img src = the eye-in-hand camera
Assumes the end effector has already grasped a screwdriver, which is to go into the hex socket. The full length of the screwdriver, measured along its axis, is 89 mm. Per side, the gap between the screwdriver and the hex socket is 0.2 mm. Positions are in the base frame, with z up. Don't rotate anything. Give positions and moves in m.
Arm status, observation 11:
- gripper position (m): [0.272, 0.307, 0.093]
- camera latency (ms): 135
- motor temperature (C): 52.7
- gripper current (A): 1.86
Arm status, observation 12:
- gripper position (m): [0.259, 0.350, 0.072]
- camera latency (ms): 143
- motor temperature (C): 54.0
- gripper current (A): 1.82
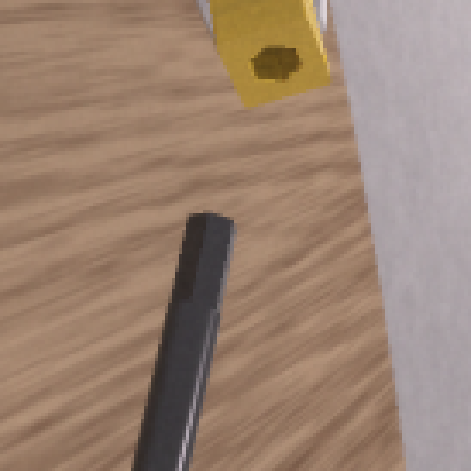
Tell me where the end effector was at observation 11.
[0.272, 0.307, 0.093]
